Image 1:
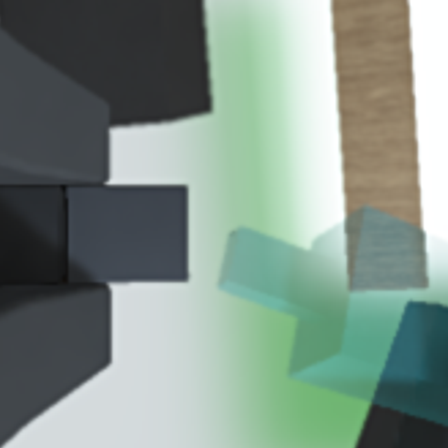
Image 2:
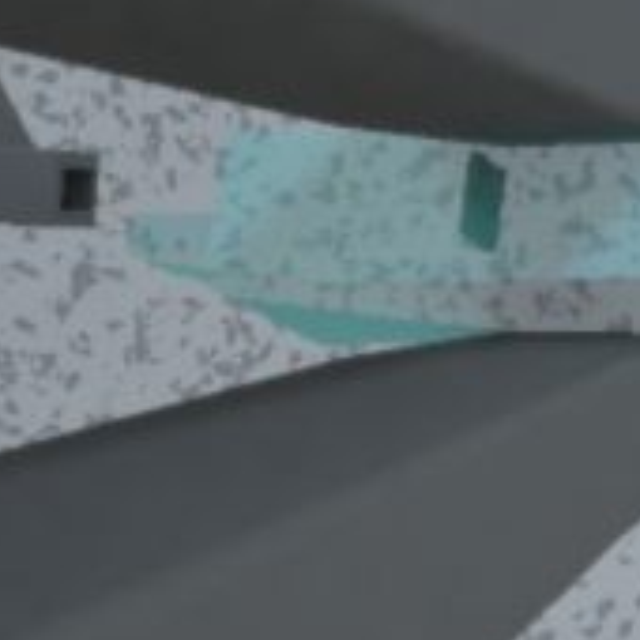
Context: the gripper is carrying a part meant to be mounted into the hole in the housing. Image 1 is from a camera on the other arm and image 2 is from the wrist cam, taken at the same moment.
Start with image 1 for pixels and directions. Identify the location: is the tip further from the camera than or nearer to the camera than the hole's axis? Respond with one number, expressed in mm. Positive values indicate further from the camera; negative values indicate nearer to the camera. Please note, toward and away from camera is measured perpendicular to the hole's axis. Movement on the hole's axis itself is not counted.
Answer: 4
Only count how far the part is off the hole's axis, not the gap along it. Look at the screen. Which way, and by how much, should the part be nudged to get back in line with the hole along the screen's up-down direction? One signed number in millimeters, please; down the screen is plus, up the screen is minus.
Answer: -3 mm
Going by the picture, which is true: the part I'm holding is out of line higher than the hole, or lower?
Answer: lower
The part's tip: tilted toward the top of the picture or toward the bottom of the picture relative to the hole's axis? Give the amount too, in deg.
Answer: Up, 20 degrees
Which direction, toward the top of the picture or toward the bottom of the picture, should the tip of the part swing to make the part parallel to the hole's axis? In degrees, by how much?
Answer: Down, 20 degrees
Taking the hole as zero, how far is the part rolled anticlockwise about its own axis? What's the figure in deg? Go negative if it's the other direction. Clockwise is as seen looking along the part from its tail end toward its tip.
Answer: -19
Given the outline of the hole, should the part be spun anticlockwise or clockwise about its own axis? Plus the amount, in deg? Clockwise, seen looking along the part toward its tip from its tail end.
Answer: Anticlockwise, 19 degrees
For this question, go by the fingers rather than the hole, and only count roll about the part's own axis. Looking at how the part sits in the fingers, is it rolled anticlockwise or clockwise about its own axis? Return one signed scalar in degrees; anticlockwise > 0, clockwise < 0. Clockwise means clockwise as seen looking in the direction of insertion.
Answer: -19
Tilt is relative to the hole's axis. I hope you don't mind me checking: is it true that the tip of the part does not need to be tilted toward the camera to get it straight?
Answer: No
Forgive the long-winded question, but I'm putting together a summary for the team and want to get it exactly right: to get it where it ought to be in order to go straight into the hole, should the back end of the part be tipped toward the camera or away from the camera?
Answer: Away
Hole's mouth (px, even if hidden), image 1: [177, 232]
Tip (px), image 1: [228, 256]
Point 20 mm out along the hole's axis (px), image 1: [340, 231]
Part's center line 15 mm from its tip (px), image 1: [344, 298]
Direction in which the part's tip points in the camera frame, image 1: [-0.94, -0.34, -0.11]
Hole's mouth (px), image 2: [77, 189]
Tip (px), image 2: [153, 245]
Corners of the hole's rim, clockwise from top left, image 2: [63, 166], [94, 169], [91, 211], [60, 211]
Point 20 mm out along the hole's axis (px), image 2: [301, 208]
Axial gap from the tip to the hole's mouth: 8 mm
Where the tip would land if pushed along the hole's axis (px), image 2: [62, 238]
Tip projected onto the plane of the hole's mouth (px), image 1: [163, 258]
